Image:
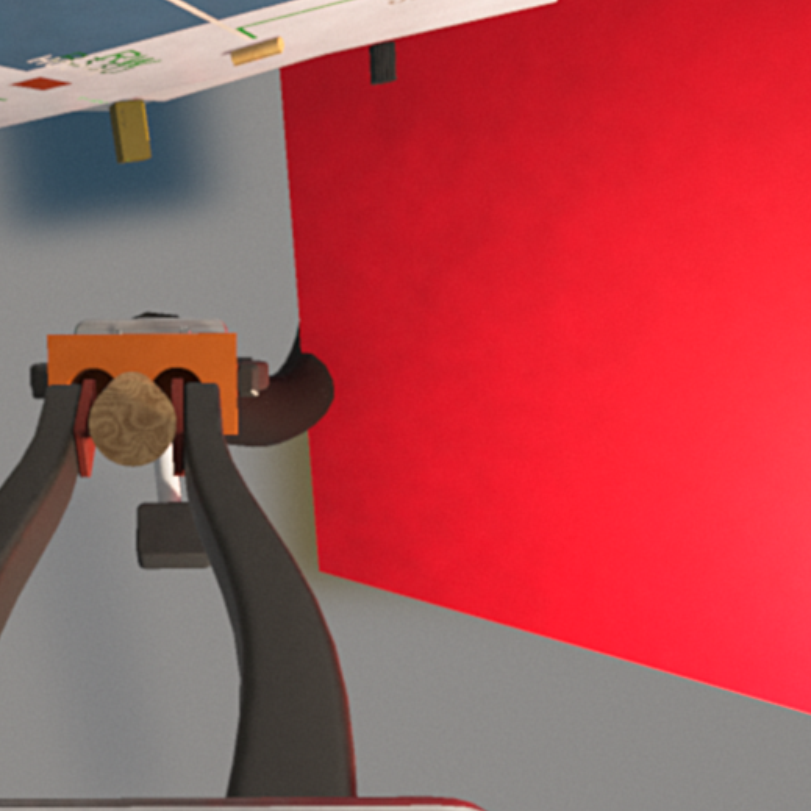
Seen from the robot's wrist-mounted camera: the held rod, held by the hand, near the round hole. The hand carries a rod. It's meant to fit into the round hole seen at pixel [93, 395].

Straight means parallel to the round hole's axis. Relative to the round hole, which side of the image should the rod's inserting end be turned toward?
Right
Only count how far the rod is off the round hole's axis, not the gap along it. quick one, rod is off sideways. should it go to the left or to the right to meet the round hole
to the left
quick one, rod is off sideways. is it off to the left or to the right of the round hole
to the right
